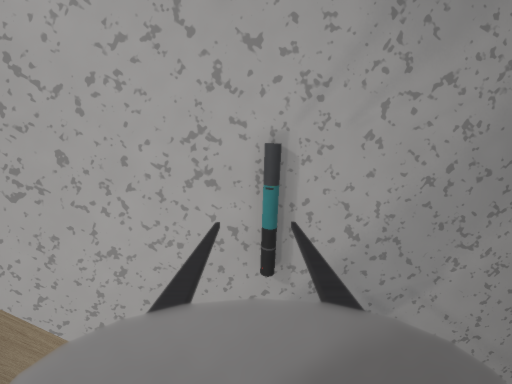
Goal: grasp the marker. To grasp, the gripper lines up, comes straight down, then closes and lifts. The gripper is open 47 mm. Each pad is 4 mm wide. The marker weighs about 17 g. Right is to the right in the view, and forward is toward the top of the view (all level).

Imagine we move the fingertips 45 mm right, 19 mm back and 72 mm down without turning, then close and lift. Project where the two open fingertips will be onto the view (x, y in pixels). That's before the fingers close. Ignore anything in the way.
(276, 213) and (322, 213)

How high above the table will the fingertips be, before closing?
12 mm

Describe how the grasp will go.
A finger hits the marker on the way in.

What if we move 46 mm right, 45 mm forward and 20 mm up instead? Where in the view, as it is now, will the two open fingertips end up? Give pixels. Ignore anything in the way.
(299, 158) and (389, 157)

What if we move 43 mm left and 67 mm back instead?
(165, 309) and (229, 309)
